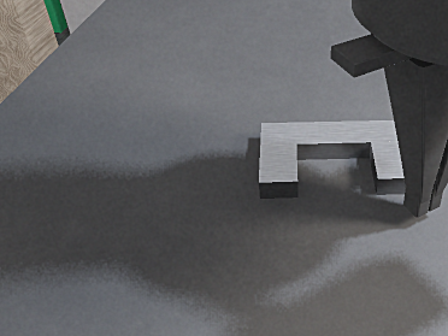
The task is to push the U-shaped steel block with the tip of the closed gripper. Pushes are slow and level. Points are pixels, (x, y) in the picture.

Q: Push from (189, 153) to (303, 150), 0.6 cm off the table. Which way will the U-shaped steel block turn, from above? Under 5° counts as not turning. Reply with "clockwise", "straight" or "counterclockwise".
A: straight
